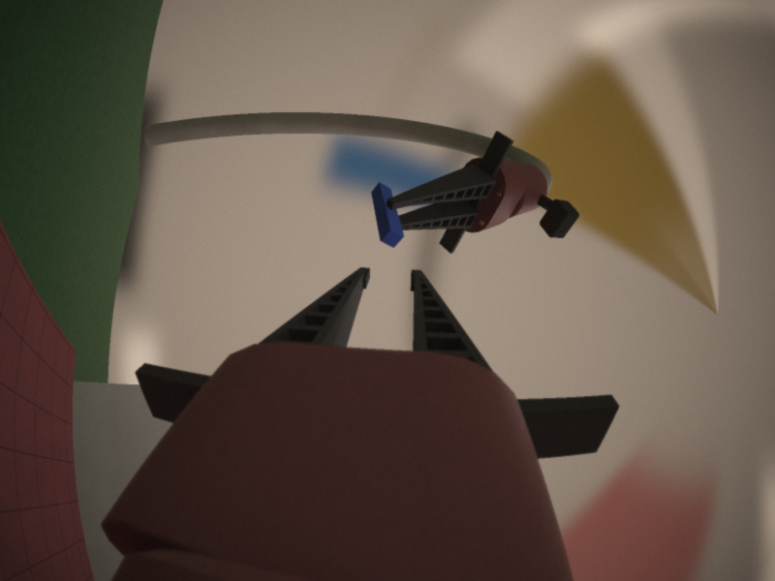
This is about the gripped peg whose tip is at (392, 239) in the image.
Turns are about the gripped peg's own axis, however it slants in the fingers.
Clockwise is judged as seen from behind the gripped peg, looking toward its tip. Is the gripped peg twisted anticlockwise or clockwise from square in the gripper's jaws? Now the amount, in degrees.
Anticlockwise, 20°
